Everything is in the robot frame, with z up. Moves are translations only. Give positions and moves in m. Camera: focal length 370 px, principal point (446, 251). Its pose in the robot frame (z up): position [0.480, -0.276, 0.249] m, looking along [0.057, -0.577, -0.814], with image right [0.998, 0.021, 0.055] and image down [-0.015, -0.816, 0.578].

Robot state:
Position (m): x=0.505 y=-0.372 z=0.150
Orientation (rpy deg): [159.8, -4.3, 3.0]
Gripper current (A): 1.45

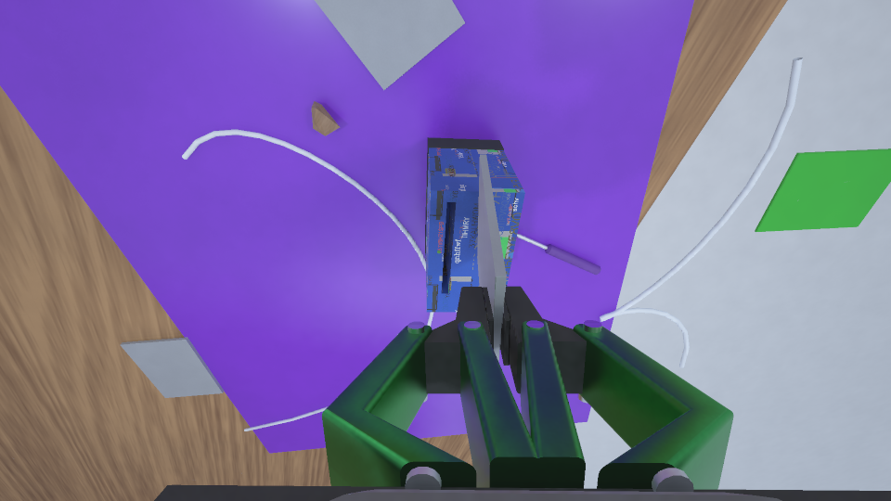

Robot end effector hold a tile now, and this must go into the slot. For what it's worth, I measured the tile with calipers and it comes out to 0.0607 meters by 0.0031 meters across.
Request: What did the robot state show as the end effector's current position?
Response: x=0.505 y=-0.372 z=0.150
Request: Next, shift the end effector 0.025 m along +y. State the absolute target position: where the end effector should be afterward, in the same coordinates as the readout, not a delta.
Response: x=0.505 y=-0.347 z=0.150
